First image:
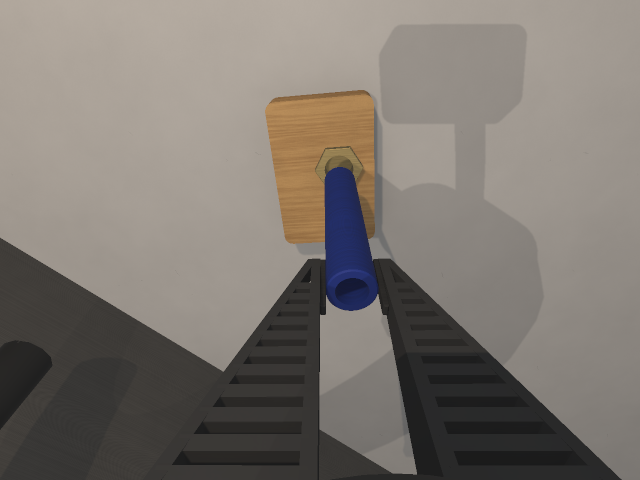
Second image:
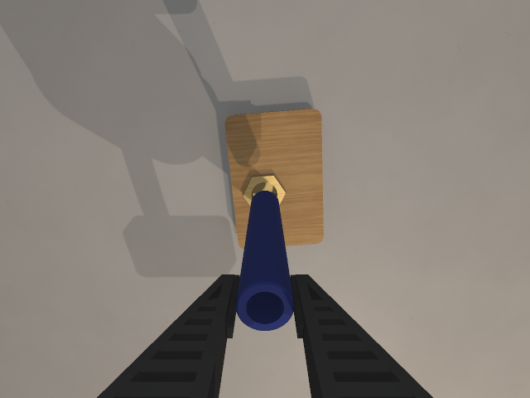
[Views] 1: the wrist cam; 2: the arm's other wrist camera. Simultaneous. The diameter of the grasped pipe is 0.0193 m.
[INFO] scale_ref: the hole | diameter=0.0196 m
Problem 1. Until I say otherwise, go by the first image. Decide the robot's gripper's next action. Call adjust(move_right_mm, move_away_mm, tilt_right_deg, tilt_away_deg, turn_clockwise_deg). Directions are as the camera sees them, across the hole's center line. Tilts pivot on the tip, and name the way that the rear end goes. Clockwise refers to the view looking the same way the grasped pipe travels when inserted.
adjust(0.0, 0.1, -1, 0, 0)
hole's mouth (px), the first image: [339, 169]
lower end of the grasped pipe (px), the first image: [339, 181]
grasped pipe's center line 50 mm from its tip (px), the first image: [343, 217]
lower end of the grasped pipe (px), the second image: [265, 204]
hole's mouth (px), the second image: [264, 194]
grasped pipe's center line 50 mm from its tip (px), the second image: [265, 234]
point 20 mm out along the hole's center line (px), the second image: [264, 202]
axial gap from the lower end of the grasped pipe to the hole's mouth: 22.5 mm
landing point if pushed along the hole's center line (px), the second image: [264, 194]
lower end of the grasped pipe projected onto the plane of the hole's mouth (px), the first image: [339, 169]
